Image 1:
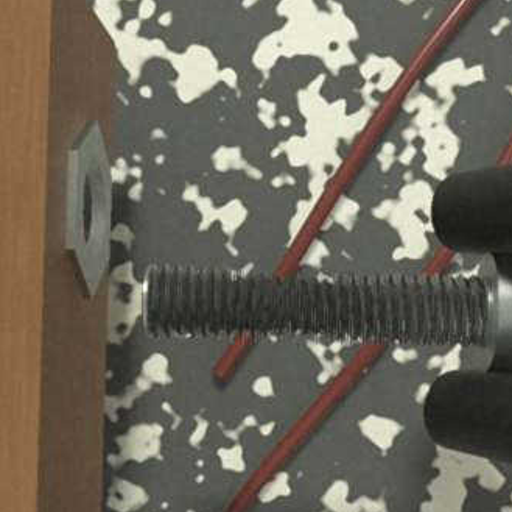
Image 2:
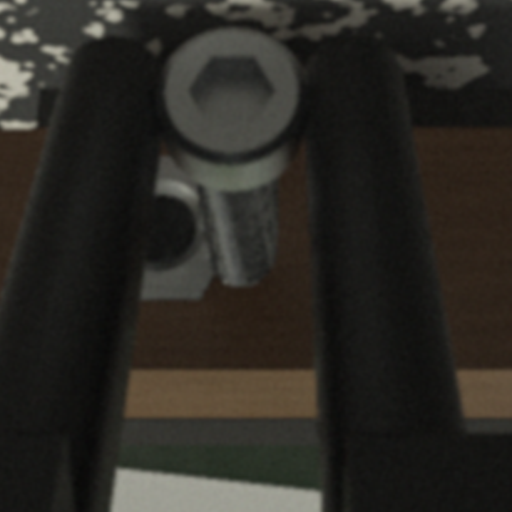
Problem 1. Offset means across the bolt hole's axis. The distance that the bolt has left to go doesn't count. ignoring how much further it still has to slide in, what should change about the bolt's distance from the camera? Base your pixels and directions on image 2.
make it farther
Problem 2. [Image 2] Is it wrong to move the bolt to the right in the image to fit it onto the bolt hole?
Yes
